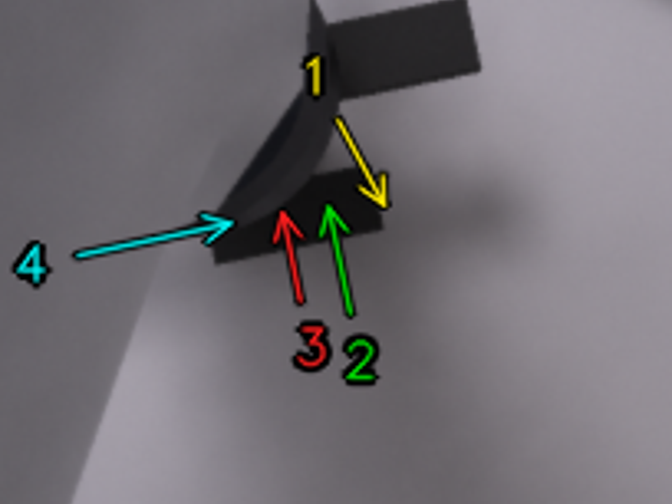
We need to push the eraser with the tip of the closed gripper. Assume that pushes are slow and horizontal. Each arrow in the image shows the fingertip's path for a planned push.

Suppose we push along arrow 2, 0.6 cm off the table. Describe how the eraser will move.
It slides, and turns counterclockwise by about 25° (seen from above).

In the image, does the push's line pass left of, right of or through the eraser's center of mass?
Right of it

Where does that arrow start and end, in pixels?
From (350, 314) to (328, 207)
